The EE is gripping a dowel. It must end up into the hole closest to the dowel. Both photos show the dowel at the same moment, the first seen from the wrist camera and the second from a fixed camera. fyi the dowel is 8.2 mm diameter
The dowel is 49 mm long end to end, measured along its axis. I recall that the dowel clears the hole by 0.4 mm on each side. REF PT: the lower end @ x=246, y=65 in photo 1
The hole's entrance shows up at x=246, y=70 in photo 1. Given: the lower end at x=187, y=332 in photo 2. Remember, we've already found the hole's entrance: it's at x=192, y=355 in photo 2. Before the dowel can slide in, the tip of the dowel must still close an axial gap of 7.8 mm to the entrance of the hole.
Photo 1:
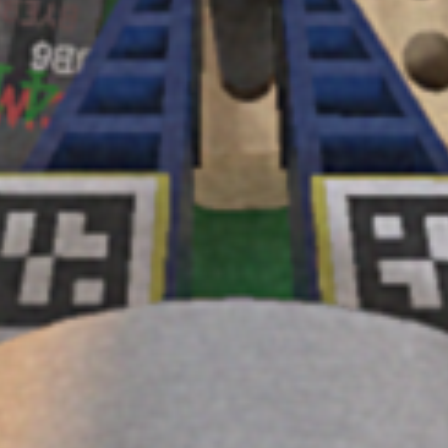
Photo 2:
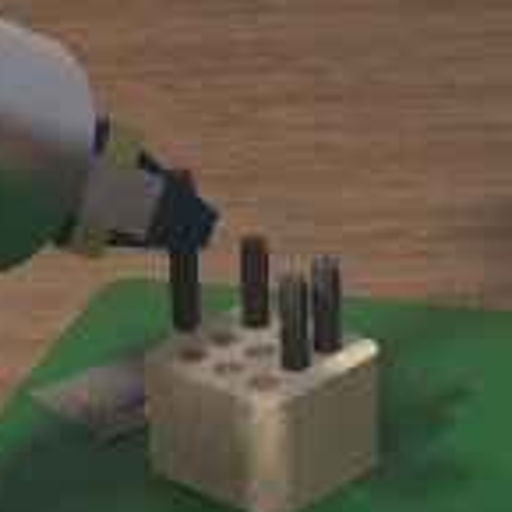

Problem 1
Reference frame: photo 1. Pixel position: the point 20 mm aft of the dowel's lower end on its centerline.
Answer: x=241, y=15
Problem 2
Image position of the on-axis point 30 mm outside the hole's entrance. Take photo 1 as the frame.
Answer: x=246, y=1
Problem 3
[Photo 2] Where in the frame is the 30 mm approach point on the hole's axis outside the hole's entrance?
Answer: x=187, y=260
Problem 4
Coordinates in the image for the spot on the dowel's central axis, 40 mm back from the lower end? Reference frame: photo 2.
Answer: x=179, y=201
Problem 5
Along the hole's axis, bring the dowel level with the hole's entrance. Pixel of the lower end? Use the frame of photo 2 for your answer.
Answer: x=188, y=356
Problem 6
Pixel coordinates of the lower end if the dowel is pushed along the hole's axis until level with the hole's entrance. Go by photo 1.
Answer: x=246, y=82
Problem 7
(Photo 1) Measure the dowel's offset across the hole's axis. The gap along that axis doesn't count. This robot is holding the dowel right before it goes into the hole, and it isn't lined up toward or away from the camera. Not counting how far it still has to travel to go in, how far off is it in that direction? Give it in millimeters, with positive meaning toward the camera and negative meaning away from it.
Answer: +2 mm
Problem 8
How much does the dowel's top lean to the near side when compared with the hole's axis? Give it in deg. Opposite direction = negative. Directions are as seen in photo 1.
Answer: -1
